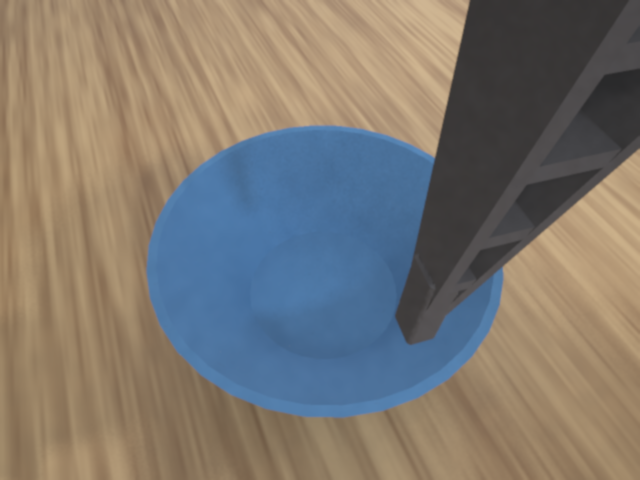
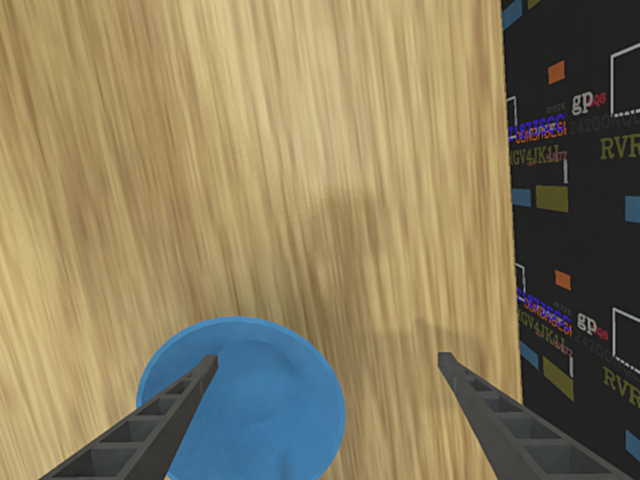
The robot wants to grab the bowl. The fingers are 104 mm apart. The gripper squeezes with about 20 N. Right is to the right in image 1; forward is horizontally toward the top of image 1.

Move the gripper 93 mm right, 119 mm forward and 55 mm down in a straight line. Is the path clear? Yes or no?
Yes
